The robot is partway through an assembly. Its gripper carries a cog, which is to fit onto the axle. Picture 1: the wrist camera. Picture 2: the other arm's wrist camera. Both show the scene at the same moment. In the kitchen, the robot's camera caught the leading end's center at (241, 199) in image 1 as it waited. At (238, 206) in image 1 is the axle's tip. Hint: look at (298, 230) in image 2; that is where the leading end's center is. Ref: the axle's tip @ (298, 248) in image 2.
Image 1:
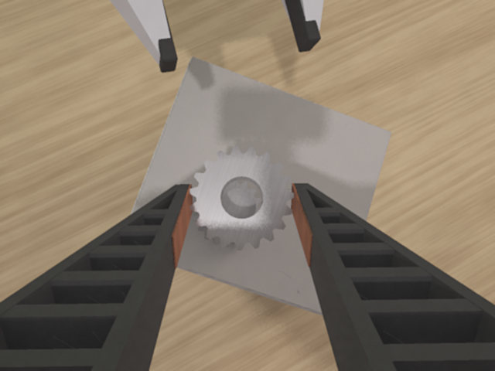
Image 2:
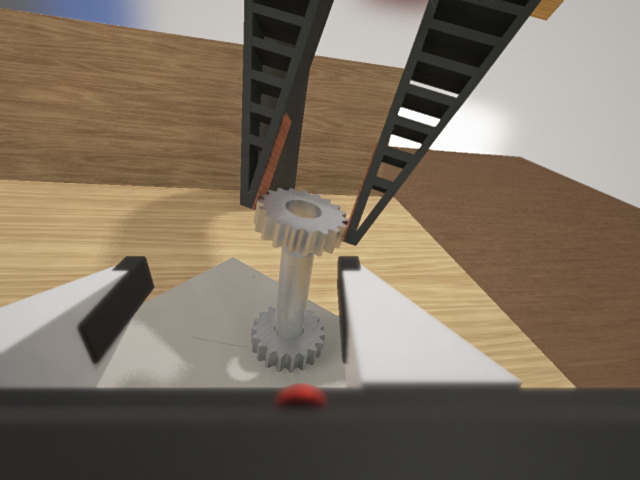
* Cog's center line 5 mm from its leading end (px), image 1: (241, 198)
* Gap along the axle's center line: 9.3 mm
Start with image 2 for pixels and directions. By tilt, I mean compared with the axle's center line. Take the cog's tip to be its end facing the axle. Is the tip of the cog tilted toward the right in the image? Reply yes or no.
no
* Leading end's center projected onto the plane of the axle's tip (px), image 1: (239, 201)
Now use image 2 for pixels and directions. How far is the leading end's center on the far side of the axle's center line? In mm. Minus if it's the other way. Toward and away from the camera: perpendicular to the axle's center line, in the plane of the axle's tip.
-1.7
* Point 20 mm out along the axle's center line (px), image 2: (303, 203)
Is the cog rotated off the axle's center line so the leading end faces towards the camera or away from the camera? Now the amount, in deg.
Away, 1 degree
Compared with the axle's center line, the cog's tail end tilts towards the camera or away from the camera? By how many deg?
Towards, 1 degree
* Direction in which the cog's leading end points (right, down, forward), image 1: [-0.01, 0.10, 0.99]
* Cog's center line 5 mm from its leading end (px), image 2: (301, 218)
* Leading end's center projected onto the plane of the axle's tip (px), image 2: (296, 250)
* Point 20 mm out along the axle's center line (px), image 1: (244, 202)
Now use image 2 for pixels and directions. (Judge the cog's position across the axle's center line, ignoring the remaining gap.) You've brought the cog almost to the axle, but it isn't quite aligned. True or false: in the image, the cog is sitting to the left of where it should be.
True
